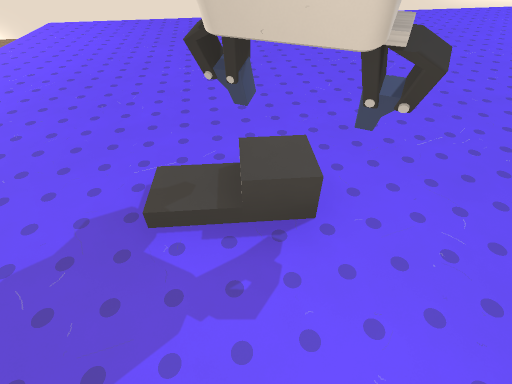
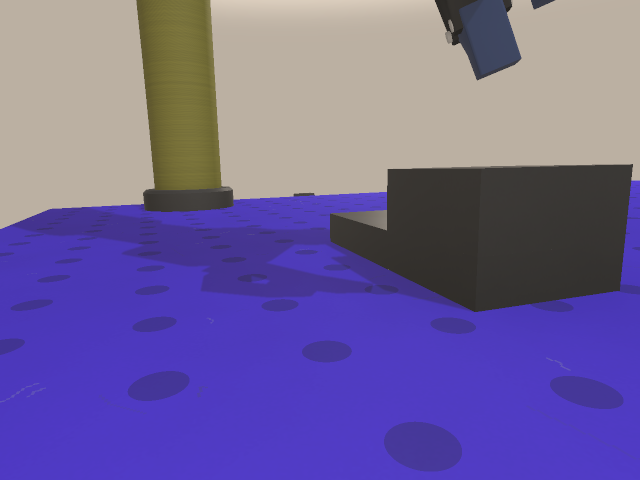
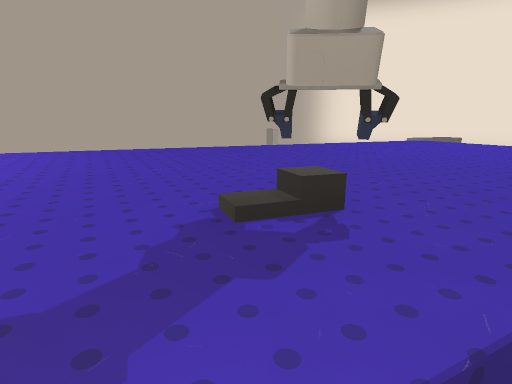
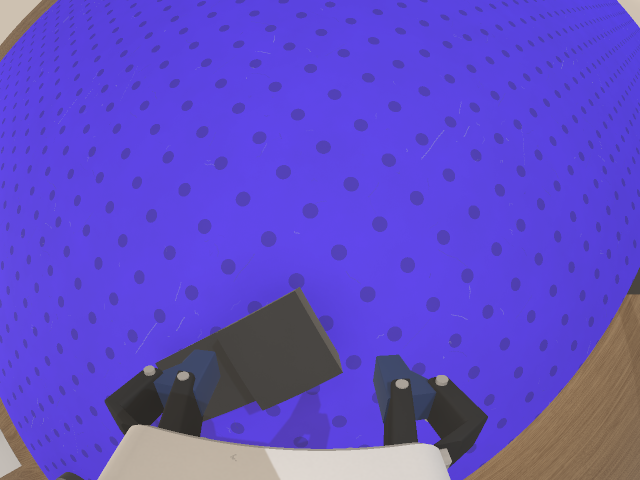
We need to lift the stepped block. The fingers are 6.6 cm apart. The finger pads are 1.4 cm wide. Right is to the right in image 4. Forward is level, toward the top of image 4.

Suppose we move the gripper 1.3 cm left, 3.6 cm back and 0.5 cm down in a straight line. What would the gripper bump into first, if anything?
Nothing
